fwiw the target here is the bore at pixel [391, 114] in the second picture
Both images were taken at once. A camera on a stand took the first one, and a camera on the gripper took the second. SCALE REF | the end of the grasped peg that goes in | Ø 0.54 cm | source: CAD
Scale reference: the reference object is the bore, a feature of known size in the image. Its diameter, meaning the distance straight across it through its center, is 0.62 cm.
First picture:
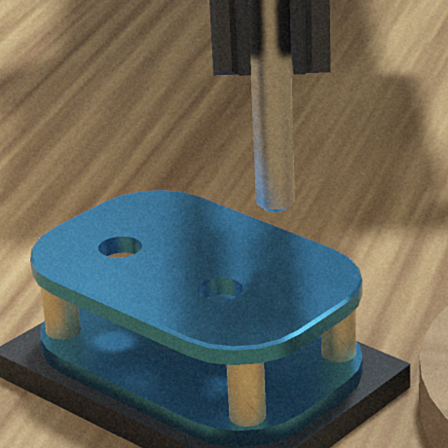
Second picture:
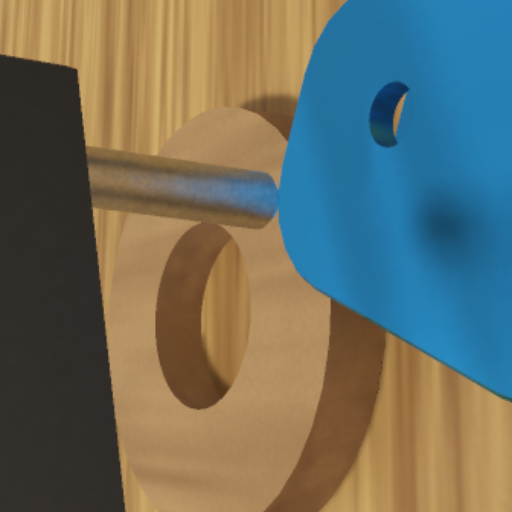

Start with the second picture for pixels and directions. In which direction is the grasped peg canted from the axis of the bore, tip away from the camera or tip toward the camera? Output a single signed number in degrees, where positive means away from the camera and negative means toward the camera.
0
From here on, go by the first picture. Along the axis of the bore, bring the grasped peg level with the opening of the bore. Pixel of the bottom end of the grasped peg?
(277, 264)
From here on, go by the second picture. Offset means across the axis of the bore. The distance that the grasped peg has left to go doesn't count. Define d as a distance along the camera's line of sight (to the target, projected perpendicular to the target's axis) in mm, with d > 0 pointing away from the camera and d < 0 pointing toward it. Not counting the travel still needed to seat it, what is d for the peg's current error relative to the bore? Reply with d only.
3.0
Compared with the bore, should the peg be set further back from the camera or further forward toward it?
Further forward
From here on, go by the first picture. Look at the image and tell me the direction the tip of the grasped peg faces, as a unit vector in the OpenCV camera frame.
[-0.03, 0.83, 0.55]
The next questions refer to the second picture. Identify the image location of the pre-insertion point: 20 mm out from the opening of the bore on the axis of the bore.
(201, 81)
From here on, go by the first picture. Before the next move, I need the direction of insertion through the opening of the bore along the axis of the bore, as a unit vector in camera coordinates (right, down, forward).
[-0.03, 0.83, 0.55]
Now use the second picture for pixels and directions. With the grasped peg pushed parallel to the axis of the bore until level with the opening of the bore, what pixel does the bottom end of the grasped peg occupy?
(352, 213)
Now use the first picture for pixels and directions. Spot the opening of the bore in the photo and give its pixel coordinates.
(220, 289)
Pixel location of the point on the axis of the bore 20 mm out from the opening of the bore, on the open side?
(212, 158)
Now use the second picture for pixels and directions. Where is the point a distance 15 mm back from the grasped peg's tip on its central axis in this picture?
(123, 181)
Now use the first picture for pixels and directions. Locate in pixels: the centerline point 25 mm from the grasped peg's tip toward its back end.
(270, 36)
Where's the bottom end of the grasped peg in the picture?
(275, 206)
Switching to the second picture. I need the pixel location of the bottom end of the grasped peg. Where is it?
(268, 201)
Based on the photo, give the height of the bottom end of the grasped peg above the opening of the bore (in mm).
9.3 mm
